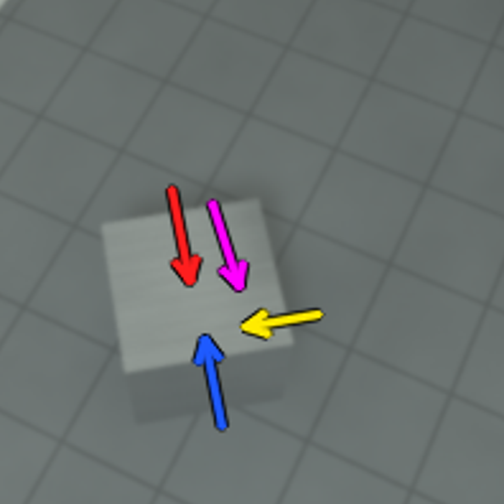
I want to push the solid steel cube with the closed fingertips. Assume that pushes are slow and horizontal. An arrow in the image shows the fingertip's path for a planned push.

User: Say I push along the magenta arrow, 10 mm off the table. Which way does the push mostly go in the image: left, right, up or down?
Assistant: down

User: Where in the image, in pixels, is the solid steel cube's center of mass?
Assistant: (195, 315)

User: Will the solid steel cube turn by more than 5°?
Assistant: Yes.
